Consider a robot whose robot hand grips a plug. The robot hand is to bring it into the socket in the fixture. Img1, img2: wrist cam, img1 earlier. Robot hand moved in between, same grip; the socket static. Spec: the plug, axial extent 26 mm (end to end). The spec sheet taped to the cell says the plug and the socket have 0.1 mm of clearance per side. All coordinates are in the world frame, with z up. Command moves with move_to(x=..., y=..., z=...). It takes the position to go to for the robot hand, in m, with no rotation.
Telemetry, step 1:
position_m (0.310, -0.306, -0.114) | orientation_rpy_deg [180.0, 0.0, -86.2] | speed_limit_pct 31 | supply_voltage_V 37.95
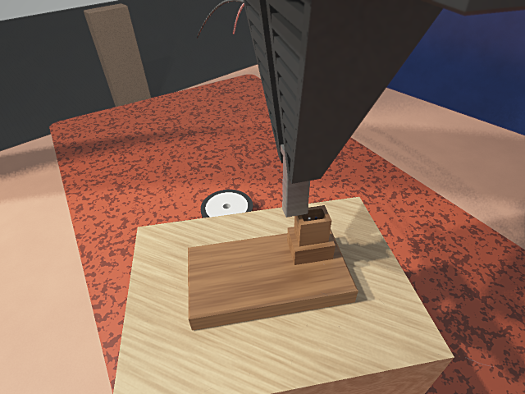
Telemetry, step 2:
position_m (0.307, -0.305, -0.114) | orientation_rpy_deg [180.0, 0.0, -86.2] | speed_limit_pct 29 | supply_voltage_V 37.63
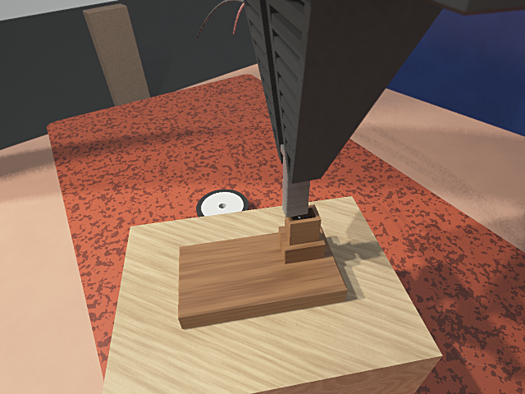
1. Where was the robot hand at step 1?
(0.310, -0.306, -0.114)

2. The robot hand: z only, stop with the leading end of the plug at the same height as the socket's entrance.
move_to(x=0.307, y=-0.305, z=-0.116)

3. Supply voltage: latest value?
37.63 V
